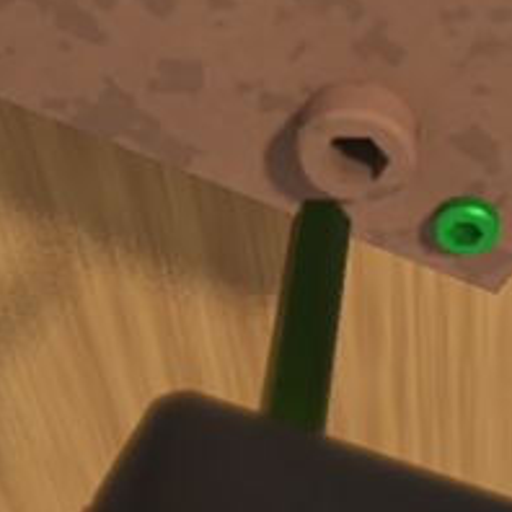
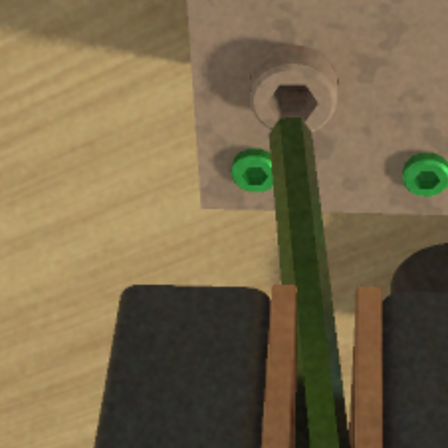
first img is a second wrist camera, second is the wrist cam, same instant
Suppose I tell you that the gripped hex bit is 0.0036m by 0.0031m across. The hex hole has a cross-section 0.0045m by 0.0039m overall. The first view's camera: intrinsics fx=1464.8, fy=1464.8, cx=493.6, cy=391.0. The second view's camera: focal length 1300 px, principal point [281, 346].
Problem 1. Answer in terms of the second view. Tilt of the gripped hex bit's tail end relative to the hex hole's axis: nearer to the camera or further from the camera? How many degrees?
nearer, 3.3°
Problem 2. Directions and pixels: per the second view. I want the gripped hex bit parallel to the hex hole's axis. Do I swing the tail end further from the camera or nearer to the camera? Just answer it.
further
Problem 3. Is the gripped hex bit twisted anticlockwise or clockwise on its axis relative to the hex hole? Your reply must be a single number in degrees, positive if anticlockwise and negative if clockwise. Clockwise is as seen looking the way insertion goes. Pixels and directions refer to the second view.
0.0
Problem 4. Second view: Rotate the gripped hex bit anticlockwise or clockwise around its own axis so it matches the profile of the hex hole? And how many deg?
0.0°
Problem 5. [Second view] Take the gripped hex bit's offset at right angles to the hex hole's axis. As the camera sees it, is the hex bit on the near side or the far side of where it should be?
the near side
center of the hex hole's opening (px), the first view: [354, 160]
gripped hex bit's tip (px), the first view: [322, 218]
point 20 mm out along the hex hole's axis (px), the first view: [328, 408]
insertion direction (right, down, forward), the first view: [0.01, -0.77, 0.63]
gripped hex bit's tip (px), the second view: [290, 131]
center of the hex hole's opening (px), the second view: [292, 103]
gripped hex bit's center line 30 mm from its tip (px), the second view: [317, 395]
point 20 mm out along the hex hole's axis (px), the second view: [283, 263]
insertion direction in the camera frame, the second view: [0.04, -0.74, 0.67]
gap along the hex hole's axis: 6 mm
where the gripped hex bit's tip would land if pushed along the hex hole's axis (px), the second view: [292, 87]
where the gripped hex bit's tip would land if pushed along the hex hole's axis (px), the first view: [330, 150]
